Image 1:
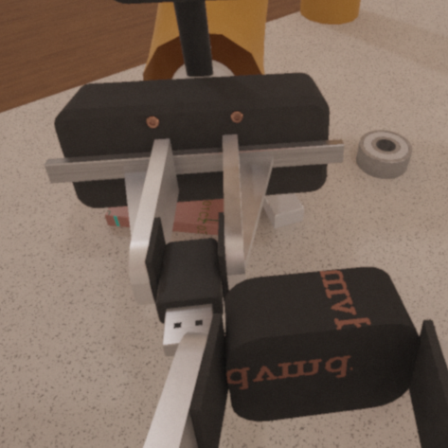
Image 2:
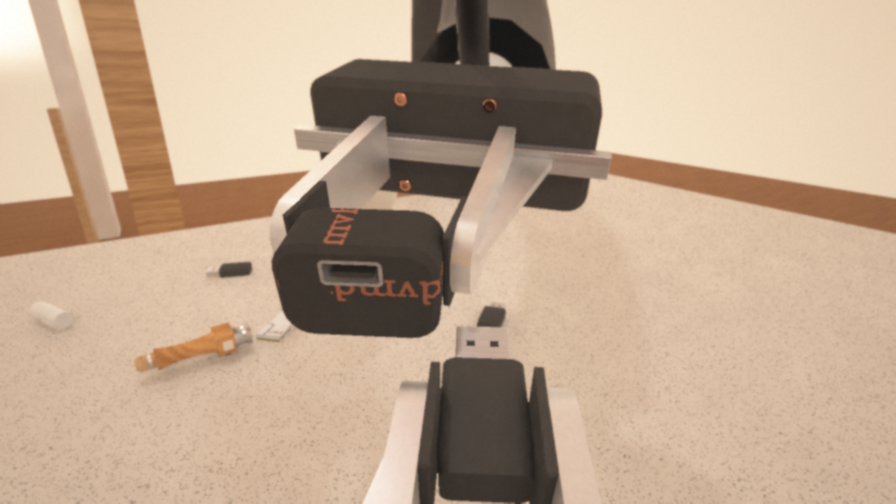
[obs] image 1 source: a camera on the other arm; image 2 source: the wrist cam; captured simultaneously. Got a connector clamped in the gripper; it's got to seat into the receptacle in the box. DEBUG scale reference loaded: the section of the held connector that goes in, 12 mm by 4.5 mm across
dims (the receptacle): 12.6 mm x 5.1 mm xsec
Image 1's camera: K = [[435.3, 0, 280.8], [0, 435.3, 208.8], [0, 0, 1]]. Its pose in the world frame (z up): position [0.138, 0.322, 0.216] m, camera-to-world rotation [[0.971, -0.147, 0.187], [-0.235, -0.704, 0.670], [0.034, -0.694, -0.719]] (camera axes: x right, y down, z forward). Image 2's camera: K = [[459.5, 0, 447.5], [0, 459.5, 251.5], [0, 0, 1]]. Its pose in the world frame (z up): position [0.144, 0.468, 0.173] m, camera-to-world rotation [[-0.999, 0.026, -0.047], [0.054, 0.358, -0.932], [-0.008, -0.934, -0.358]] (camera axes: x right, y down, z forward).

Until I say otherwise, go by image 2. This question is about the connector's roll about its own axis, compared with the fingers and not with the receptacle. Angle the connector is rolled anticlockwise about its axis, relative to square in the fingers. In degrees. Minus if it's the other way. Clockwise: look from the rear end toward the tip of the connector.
0
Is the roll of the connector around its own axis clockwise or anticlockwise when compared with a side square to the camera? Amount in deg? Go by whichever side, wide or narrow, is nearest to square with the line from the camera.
Clockwise, 4 degrees
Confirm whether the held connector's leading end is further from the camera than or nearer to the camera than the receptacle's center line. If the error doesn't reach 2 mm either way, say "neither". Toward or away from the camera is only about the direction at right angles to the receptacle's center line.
Further
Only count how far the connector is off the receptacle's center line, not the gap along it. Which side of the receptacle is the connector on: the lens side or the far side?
the far side
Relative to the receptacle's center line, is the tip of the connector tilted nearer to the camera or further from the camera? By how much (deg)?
Further, 1 degree
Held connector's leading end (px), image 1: [188, 348]
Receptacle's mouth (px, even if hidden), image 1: [311, 288]
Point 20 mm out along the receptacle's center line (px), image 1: [297, 236]
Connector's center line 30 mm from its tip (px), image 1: [192, 266]
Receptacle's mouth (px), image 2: [350, 273]
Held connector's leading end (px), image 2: [481, 333]
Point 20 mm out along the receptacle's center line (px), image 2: [325, 337]
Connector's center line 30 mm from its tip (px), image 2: [484, 447]
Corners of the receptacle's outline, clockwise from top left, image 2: [320, 263], [377, 265], [379, 284], [324, 281]
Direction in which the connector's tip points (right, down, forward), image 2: [0.04, -0.55, 0.83]
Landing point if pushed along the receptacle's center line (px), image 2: [481, 332]
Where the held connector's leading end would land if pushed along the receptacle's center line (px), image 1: [188, 349]
